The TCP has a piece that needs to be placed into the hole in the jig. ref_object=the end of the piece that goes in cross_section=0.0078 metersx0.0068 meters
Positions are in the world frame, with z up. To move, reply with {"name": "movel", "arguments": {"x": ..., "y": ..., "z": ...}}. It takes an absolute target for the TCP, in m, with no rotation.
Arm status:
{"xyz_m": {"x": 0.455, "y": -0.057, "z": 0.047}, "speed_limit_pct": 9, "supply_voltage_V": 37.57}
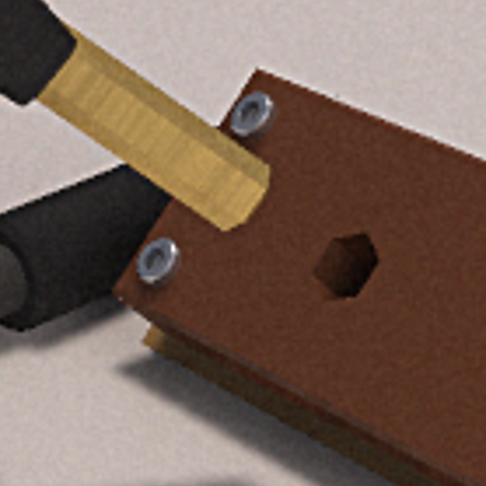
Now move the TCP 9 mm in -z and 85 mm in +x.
{"name": "movel", "arguments": {"x": 0.540, "y": -0.057, "z": 0.038}}
